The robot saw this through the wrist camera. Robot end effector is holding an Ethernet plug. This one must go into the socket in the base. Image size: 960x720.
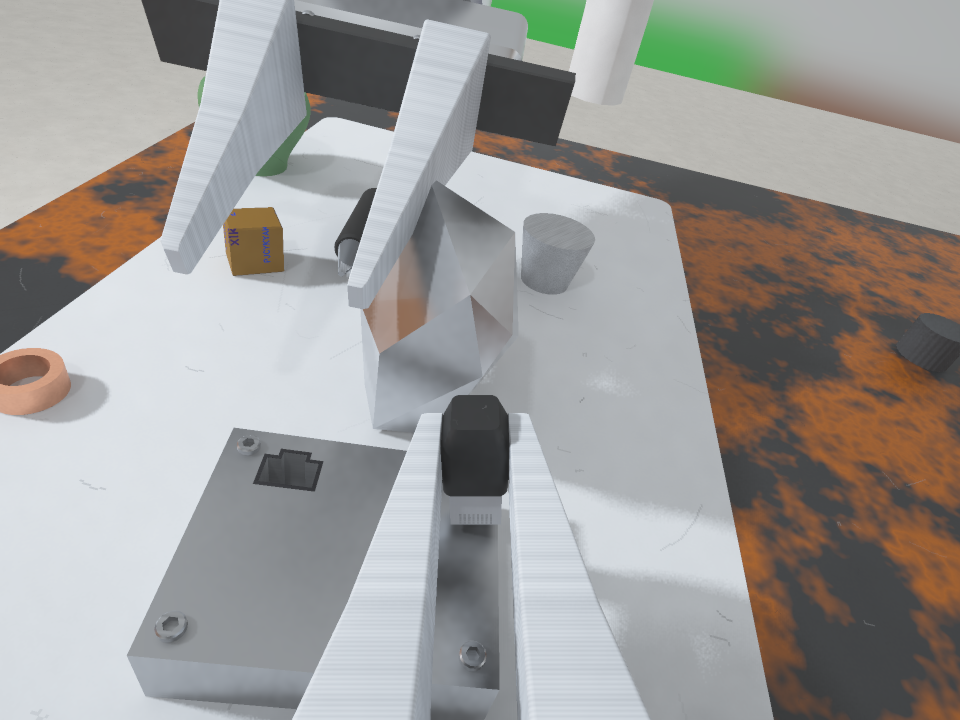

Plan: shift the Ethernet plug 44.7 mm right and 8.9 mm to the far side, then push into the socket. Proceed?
No. That move goes the wrong way. Tilt the Ethernet plug's top 11° right, pivoting on its tip. Shift the Ethernet plug 44.7 mm left and 8.9 mm to the far side. Then slide it straight in.
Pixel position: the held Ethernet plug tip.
(475, 513)
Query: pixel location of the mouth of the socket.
(289, 472)
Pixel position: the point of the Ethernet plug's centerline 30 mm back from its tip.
(475, 423)
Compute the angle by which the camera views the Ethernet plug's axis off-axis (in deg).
36°
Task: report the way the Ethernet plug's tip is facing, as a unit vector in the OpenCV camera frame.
[0.00, 0.77, 0.64]
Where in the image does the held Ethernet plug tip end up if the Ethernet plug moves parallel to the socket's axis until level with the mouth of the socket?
(473, 520)
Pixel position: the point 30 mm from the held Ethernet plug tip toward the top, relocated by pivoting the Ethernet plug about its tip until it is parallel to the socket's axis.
(502, 425)
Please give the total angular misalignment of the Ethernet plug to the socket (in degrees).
11°
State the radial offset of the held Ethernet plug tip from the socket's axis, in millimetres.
45.5 mm
